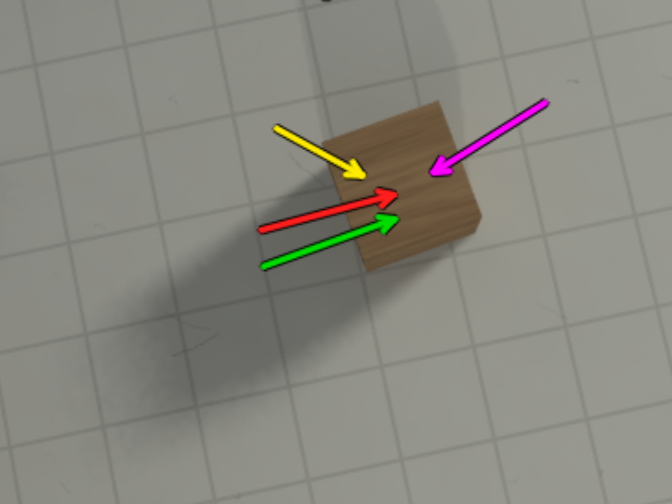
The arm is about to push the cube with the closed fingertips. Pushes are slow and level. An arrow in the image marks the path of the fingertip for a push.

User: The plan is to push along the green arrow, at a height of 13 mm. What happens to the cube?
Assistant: It slides, and turns counterclockwise by about 15° (seen from above).
